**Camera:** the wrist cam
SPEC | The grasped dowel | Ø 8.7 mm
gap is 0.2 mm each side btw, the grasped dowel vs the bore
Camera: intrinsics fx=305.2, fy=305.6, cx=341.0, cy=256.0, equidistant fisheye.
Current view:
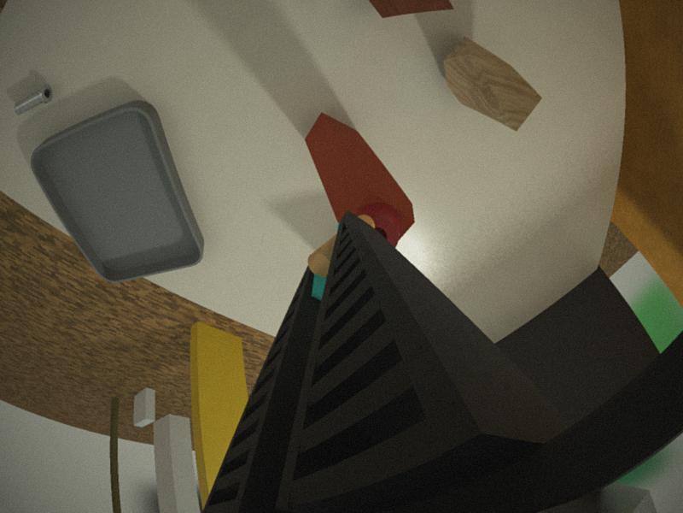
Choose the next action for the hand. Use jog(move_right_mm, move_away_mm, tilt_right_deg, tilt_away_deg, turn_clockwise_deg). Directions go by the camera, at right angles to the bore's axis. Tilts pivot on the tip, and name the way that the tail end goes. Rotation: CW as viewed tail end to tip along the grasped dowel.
jog(5.4, 5.6, 18, 0, 0)
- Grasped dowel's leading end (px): (364, 224)
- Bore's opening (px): (376, 237)
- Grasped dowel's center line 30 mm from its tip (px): (329, 256)
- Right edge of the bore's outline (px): (386, 239)
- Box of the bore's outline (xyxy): [365, 227, 386, 246]
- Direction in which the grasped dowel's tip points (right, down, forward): [0.46, -0.43, 0.78]
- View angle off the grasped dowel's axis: 31.6°
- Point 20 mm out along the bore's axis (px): (372, 262)
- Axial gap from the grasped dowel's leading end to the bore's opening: 1.5 mm
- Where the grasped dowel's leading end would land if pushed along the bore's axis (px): (365, 223)
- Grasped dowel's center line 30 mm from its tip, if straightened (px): (356, 264)
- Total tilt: 18.1°
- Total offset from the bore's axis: 7.8 mm
